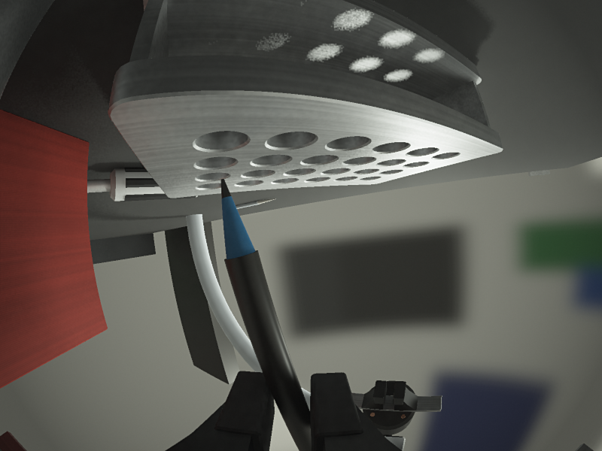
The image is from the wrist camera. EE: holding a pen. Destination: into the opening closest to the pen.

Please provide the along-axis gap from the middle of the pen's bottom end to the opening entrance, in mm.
4.3 mm
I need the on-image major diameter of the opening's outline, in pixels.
41 px
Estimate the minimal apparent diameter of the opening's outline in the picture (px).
11 px
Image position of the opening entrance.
(215, 163)
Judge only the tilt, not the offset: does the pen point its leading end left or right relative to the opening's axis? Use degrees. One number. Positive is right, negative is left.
-7
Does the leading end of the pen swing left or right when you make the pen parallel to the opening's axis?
right
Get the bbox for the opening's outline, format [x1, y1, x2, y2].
[195, 157, 236, 169]
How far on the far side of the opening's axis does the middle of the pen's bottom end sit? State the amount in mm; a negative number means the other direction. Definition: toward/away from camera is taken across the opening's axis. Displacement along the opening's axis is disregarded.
-0.8
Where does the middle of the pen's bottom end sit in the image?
(222, 179)
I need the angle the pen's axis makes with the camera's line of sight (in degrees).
76°
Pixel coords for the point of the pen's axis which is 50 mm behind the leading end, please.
(276, 365)
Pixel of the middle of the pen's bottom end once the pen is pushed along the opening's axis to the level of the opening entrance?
(221, 162)
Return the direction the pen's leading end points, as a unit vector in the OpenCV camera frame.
[-0.25, -0.97, -0.02]
